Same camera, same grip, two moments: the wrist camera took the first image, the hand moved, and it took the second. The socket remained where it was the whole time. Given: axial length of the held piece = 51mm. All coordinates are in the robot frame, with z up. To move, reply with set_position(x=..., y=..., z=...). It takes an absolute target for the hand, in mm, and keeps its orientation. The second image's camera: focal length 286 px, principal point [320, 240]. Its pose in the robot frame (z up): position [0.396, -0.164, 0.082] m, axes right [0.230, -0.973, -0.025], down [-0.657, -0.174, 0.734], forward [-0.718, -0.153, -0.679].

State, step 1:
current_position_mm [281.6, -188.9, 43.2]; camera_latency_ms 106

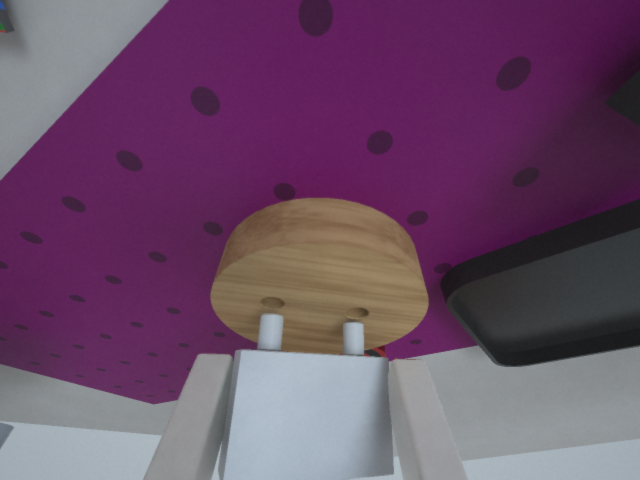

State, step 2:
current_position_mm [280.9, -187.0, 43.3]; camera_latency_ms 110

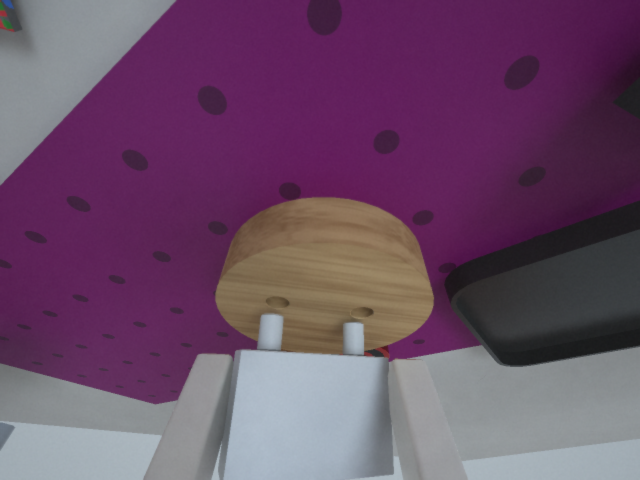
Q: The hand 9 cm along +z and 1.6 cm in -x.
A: set_position(x=264.9, y=-187.0, z=133.3)
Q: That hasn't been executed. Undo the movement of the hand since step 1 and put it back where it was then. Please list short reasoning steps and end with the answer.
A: Now at [280.9, -187.0, 43.3]
Move by [0.7, -1.9, -0.1]
x: 280.9 + 0.7 = 281.6
y: -187.0 - 1.9 = -188.9
z: 43.3 - 0.1 = 43.2
Answer: set_position(x=281.6, y=-188.9, z=43.2)
